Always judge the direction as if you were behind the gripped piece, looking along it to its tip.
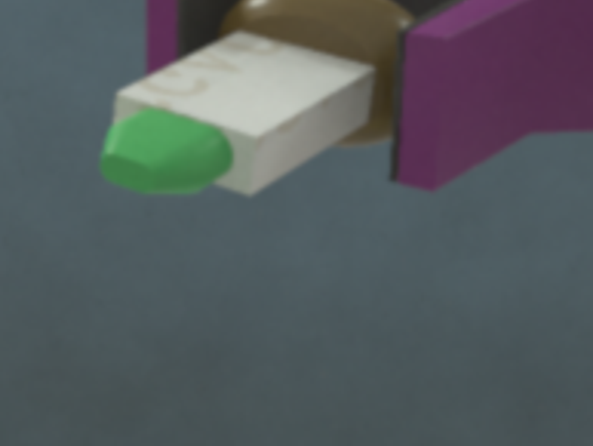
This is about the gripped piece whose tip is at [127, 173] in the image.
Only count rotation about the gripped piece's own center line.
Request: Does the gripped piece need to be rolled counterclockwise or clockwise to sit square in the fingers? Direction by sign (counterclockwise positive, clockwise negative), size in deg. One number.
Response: -5

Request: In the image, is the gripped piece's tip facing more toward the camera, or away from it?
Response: Toward
